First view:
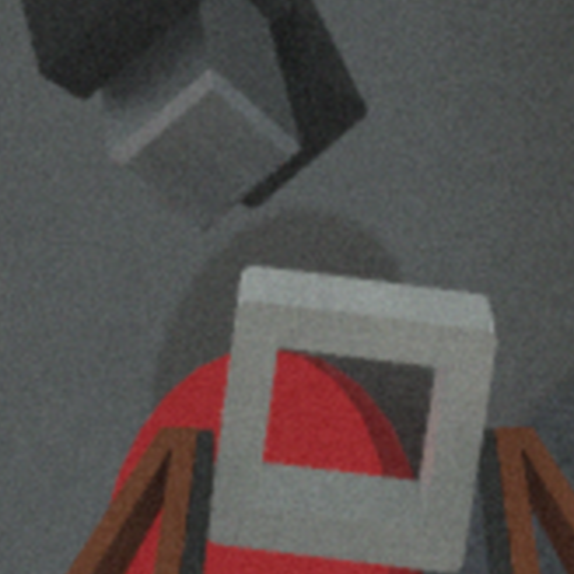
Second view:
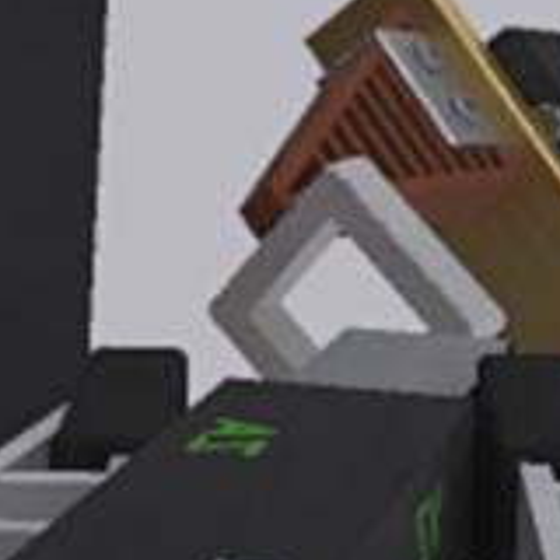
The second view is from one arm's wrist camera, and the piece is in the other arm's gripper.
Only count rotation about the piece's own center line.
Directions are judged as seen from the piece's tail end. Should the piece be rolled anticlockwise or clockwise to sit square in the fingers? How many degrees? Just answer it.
8° anticlockwise
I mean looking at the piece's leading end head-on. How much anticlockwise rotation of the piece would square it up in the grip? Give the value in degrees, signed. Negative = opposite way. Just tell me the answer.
-8
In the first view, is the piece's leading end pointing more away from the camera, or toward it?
away
